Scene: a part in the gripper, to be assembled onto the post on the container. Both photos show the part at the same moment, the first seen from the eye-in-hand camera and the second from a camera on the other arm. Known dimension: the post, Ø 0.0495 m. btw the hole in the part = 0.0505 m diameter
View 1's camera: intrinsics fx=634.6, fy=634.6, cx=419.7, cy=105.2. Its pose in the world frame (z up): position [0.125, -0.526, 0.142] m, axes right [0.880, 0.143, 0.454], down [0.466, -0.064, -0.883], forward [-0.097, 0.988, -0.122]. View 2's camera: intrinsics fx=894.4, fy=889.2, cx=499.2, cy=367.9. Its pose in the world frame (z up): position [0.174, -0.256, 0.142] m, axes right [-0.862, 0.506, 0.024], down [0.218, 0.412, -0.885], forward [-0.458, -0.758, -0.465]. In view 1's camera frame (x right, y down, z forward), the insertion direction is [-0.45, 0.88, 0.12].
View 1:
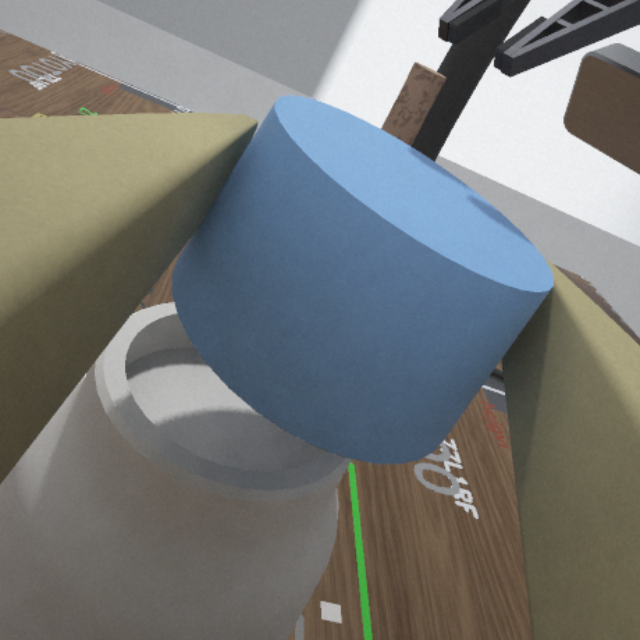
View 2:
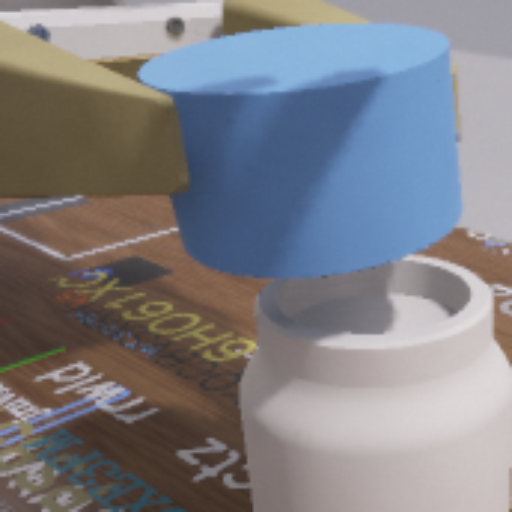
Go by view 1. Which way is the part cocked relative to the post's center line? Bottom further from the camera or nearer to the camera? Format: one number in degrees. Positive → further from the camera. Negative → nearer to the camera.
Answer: 0
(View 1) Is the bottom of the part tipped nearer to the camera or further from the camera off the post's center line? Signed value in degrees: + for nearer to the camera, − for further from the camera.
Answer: 0
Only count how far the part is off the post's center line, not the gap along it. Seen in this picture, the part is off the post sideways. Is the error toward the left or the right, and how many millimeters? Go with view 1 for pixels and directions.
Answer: Toward the right, 9 mm
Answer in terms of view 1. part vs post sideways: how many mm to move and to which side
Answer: 9 mm, left
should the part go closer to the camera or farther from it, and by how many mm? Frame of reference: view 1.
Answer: farther from the camera, 3 mm
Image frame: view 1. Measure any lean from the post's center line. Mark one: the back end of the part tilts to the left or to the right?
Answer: right
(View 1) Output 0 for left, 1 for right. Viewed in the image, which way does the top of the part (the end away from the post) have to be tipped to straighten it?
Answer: 0
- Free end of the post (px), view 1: [238, 381]
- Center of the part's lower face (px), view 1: [318, 332]
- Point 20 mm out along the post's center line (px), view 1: [285, 288]
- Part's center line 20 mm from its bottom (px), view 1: [379, 240]
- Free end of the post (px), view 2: [375, 292]
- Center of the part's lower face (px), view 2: [325, 219]
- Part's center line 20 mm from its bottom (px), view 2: [308, 119]
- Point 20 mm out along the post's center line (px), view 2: [370, 200]
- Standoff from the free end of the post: 17 mm
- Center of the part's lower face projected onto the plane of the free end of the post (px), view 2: [330, 297]
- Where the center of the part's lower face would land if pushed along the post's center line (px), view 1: [277, 411]
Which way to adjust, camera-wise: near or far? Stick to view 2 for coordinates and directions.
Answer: Far.
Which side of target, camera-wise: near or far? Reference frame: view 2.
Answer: Near.
